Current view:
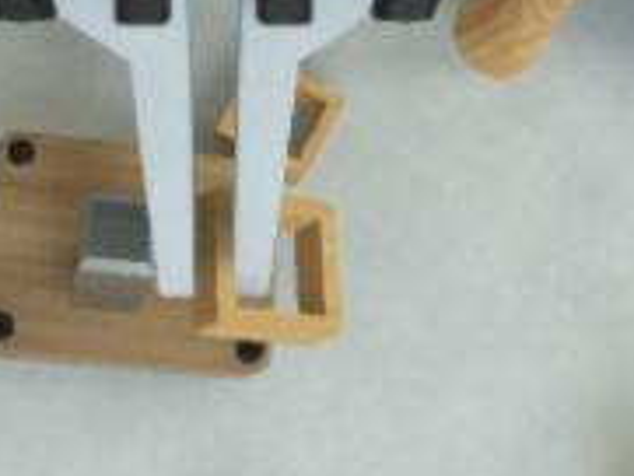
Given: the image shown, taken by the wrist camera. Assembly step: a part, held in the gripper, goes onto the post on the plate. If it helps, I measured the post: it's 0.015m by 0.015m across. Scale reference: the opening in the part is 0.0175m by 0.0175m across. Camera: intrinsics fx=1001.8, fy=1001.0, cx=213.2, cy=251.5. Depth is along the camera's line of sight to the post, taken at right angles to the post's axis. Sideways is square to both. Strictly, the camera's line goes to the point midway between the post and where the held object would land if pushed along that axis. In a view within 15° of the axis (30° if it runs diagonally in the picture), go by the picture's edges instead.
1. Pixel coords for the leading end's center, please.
(253, 273)
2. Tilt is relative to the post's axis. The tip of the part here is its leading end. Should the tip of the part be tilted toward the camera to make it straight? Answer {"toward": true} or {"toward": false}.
{"toward": false}
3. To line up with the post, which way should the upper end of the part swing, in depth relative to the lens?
Toward the lens
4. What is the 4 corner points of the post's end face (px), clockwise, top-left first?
(93, 199), (153, 206), (148, 263), (87, 257)
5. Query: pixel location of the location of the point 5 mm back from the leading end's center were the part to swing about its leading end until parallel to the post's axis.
(259, 267)
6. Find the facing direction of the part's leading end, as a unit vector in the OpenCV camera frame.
[-0.48, 0.27, 0.83]
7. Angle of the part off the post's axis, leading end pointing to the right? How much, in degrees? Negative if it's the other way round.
-15
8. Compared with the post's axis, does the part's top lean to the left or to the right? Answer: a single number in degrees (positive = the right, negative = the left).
15
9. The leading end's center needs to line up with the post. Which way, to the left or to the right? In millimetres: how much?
24.3 mm left
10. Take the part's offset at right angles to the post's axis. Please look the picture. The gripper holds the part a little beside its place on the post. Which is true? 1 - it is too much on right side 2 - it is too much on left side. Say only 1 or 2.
1
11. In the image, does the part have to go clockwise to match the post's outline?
Yes.
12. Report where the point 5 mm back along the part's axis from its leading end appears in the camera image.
(268, 266)
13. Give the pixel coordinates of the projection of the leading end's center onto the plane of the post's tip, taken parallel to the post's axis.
(240, 287)
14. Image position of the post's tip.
(120, 231)
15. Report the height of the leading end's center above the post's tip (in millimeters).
12.3
